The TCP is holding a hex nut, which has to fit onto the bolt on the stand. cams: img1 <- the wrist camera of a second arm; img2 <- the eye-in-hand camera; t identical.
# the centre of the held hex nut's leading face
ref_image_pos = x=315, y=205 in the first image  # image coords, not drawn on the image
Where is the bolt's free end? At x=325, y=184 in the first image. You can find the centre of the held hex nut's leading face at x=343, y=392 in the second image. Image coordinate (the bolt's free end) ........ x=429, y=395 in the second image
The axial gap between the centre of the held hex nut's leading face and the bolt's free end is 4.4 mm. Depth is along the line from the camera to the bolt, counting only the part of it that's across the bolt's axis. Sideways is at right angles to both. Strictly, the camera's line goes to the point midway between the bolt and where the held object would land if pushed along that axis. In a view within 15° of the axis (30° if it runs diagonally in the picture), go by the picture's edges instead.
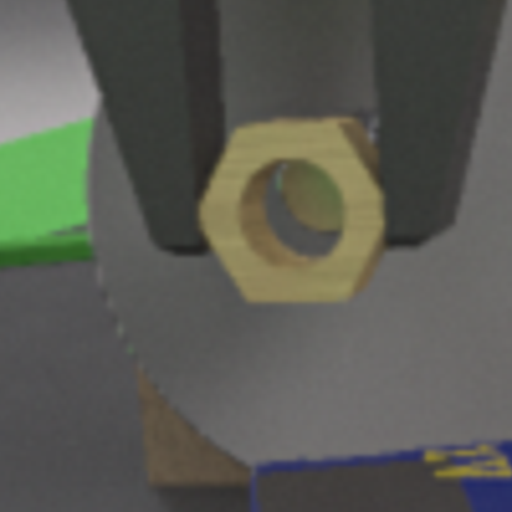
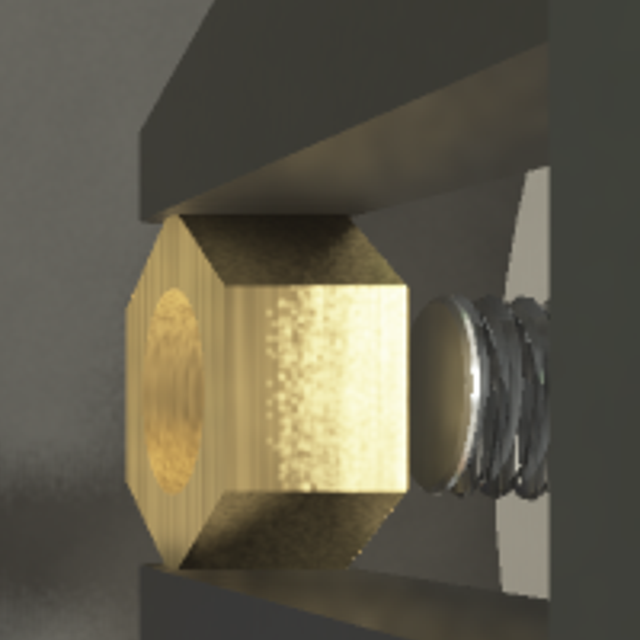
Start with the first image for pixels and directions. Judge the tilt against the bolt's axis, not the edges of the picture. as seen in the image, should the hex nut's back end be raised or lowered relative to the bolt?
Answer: it should be lowered.
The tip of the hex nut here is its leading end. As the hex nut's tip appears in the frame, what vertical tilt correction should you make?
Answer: Tip tilted up
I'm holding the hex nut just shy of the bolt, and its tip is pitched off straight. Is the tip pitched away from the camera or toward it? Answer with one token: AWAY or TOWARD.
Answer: AWAY
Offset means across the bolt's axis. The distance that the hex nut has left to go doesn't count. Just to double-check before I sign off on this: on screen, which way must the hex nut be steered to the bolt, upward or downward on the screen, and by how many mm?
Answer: Upward, 1.5 mm
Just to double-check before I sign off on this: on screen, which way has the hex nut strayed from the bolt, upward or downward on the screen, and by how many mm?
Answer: Downward, 1.5 mm
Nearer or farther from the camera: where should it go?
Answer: nearer
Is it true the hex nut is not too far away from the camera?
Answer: No
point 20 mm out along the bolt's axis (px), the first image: x=272, y=215
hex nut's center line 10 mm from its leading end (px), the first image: x=292, y=213
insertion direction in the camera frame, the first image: [0.29, -0.29, 0.91]
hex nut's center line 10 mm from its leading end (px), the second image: x=175, y=392
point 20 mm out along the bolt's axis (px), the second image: x=81, y=382
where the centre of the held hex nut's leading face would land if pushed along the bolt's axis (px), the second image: x=419, y=394
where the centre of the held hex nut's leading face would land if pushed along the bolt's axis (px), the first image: x=326, y=198
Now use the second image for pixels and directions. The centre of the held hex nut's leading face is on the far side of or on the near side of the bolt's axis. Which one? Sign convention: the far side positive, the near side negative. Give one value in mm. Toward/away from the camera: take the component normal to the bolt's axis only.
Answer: 1.7
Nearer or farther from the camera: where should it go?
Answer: nearer
